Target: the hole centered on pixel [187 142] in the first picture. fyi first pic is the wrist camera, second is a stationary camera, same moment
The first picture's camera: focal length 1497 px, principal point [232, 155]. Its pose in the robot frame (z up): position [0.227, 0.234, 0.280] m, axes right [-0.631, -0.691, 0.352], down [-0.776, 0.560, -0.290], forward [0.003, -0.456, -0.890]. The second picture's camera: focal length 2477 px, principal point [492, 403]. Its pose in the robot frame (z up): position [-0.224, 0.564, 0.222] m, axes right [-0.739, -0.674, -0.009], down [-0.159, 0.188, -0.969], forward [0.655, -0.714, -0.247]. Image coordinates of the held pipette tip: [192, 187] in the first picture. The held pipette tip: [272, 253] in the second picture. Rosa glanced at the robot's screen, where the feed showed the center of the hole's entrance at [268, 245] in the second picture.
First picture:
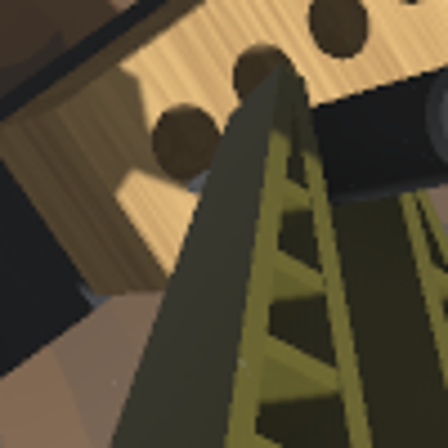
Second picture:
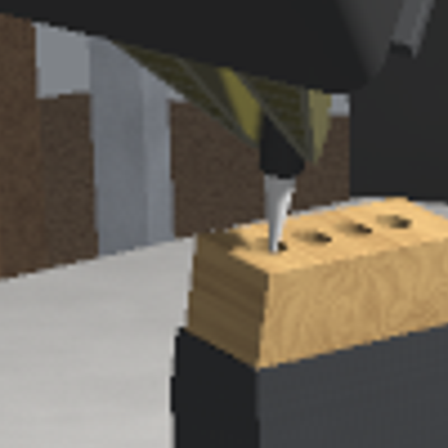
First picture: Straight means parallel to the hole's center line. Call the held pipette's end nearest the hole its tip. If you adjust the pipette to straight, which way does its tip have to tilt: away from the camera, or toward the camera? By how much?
Toward the camera, 1.5 degrees
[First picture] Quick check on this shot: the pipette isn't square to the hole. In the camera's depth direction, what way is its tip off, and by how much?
Away from the camera, 1.5°
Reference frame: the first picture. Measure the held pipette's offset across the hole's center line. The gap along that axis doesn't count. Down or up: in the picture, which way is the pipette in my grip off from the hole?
down
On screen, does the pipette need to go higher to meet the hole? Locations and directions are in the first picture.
Yes
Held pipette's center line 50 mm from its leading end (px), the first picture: [411, 134]
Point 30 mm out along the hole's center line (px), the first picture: [310, 111]
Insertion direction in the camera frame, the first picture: [-0.48, 0.11, 0.87]
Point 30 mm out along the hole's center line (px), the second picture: [283, 132]
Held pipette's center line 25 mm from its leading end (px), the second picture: [282, 157]
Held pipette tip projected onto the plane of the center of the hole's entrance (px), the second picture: [272, 253]
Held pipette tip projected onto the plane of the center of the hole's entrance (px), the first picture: [191, 187]
